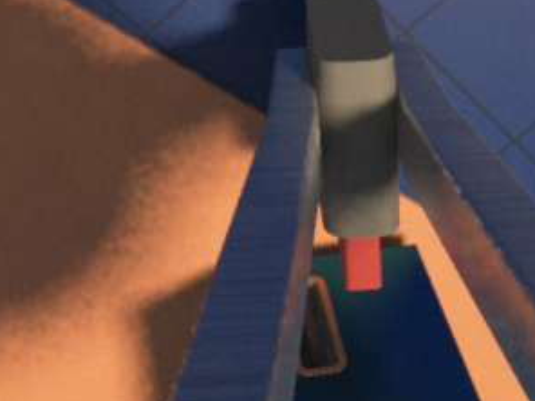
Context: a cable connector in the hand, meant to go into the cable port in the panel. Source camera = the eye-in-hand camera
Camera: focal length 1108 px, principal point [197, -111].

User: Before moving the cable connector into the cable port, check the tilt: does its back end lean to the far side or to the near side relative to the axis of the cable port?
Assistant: far side

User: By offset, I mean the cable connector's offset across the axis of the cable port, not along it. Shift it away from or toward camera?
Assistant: Toward

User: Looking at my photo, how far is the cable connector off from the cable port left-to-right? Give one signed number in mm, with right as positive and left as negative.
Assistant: +7.8 mm

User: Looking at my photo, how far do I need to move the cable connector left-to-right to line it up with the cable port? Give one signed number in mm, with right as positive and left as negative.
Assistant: -7.8 mm

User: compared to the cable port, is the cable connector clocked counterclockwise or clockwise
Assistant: clockwise

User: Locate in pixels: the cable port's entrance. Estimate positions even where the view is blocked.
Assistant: [310, 323]

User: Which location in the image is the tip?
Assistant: [356, 251]

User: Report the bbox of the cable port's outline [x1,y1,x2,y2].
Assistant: [283, 280, 340, 370]

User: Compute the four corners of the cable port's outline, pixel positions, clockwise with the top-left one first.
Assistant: [283, 284], [317, 280], [340, 365], [302, 370]

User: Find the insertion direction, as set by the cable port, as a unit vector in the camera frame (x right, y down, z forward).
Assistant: [0.09, 0.93, 0.35]

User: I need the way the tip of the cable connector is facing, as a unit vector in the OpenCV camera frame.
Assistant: [0.08, 0.95, 0.31]

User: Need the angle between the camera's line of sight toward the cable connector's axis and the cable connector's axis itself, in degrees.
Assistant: 53°

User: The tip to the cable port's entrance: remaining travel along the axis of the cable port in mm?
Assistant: 11.8 mm

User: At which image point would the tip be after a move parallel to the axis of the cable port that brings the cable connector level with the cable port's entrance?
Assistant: [360, 313]
